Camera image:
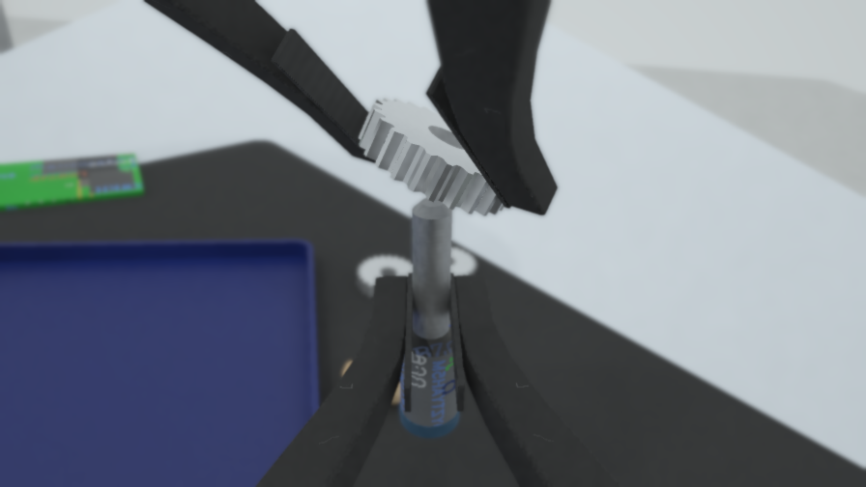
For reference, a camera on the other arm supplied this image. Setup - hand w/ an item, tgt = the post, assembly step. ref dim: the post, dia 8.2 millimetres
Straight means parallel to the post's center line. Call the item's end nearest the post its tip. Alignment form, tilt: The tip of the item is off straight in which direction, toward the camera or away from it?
The tip is off straight by 2.7° toward the camera.
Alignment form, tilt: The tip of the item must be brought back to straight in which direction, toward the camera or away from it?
The tip must be brought back 2.7° away from the camera.
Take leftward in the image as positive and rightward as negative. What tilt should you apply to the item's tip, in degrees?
-24.9°
